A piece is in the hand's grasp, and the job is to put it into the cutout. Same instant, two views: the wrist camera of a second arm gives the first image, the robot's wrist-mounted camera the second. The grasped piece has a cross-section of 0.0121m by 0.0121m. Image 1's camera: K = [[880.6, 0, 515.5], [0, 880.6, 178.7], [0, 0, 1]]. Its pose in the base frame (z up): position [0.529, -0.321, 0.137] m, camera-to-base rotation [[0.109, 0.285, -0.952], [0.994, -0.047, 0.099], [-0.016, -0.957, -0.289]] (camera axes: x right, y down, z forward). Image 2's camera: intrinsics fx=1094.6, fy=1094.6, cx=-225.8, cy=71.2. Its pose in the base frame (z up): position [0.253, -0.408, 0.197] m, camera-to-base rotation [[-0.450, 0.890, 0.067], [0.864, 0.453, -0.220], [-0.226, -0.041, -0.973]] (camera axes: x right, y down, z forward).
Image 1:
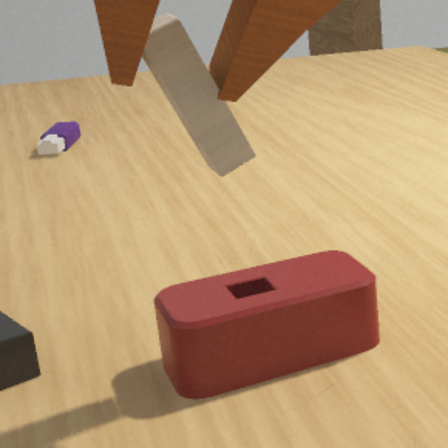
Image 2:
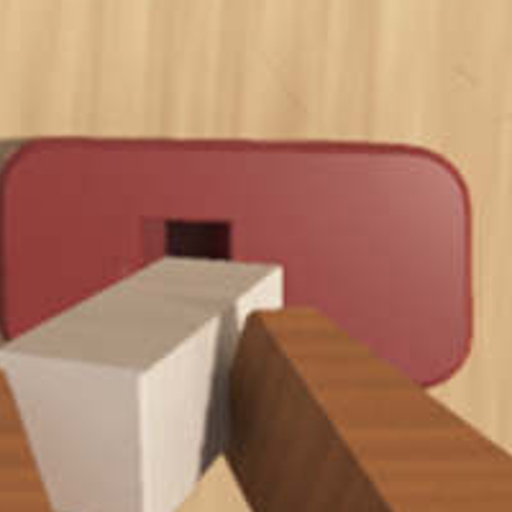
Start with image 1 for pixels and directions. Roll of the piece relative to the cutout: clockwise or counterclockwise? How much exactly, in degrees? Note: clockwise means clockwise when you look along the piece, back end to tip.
counterclockwise, 1°
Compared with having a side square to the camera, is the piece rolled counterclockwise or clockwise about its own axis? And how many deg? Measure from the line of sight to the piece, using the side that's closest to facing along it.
counterclockwise, 8°
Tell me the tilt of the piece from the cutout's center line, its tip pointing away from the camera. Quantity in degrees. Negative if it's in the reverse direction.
+10
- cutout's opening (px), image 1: (250, 287)
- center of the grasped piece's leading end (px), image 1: (232, 162)
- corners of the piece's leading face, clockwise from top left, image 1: (210, 166), (242, 147), (255, 157), (222, 177)
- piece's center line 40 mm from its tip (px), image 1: (165, 46)
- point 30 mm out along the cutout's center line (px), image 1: (240, 197)
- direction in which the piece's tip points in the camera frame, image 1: [0.31, 0.80, 0.52]
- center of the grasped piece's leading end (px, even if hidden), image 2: (224, 315)
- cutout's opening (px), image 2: (185, 263)
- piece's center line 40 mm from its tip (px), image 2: (99, 416)
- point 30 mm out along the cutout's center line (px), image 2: (219, 295)
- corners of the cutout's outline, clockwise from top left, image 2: (140, 219), (229, 222), (230, 307), (140, 303)
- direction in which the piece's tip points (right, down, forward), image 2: [0.59, -0.02, 0.81]
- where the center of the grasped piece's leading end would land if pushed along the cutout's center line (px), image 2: (175, 265)
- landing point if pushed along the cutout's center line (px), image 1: (246, 288)
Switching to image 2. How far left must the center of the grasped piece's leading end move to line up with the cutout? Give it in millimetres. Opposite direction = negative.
-1.4
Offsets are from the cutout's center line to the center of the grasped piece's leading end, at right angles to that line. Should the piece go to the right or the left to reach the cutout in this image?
The right
